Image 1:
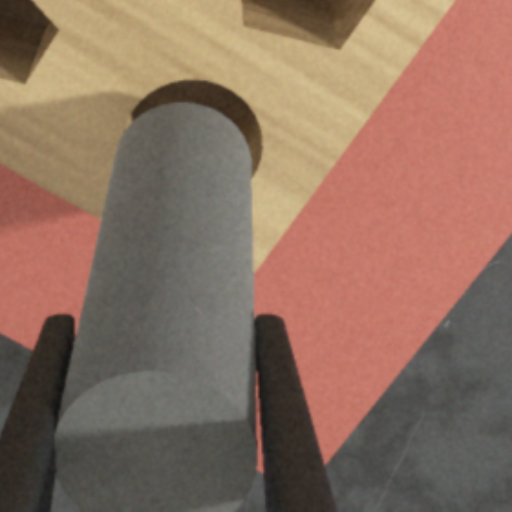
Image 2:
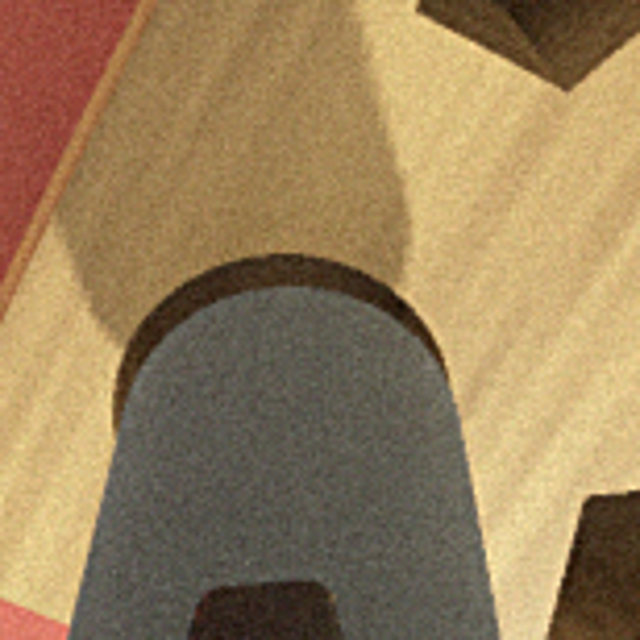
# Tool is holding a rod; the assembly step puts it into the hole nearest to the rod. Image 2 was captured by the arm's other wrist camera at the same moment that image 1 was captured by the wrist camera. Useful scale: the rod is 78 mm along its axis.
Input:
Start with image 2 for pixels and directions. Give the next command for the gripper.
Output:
Move the rod 2 mm away from the camera. Then slide it straight in.

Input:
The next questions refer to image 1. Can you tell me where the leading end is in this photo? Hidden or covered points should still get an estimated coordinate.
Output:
[183, 165]

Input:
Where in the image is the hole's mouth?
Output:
[192, 145]

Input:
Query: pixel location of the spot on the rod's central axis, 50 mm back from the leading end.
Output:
[167, 324]

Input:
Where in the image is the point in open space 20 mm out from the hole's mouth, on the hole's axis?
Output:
[192, 192]

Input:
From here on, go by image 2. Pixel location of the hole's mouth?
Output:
[282, 413]

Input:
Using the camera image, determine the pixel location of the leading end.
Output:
[291, 448]

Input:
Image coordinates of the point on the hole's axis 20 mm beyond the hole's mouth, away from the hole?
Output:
[287, 530]

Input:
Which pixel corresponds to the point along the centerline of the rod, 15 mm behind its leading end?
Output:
[288, 537]

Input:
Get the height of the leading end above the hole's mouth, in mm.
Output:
10 mm

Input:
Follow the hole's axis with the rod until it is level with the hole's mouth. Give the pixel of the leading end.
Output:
[288, 393]

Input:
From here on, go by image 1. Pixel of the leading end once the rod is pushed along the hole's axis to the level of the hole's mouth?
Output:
[183, 142]

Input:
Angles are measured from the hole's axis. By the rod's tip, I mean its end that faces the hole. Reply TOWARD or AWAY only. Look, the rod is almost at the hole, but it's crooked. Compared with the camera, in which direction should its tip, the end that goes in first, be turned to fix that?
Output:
AWAY
